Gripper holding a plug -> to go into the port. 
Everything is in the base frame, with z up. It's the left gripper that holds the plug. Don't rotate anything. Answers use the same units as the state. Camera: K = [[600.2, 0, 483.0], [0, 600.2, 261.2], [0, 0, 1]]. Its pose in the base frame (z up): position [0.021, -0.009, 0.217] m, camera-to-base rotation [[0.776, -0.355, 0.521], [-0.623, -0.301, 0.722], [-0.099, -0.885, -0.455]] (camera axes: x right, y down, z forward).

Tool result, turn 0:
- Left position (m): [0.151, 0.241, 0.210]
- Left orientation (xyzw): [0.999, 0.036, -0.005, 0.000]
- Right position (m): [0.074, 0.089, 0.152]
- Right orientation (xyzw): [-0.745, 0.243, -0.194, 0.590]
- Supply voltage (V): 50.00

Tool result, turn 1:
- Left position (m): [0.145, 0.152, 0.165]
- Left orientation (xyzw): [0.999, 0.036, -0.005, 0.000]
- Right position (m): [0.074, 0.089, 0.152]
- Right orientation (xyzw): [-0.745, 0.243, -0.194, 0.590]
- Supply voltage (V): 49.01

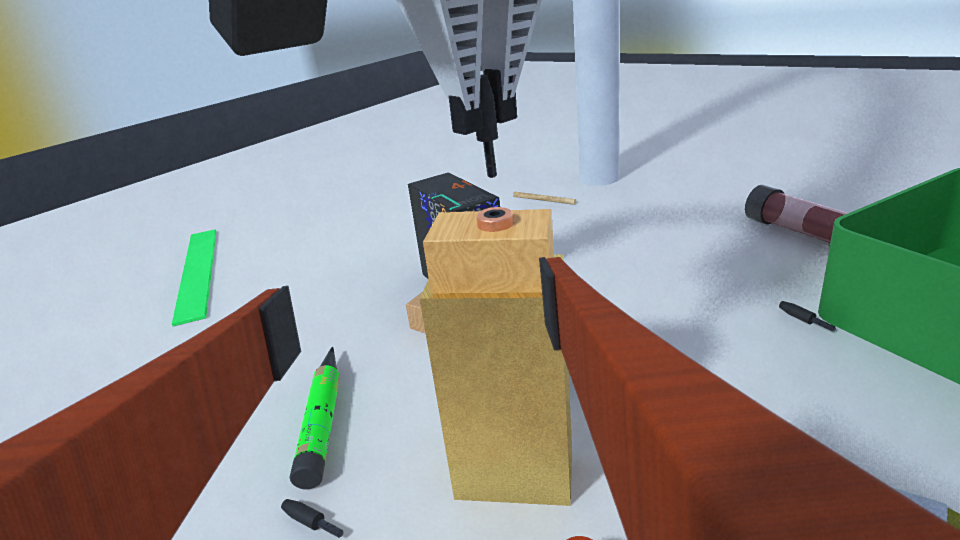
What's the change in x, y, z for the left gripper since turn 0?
[-0.006, -0.089, -0.045]
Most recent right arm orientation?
[-0.745, 0.243, -0.194, 0.590]
